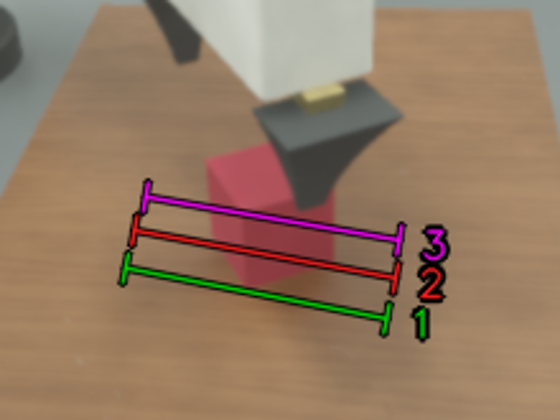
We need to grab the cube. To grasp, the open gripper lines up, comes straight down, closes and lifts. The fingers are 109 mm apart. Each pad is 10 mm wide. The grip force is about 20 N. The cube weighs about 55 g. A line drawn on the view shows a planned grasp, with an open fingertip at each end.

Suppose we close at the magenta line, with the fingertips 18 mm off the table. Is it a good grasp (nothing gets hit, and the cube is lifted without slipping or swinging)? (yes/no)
yes
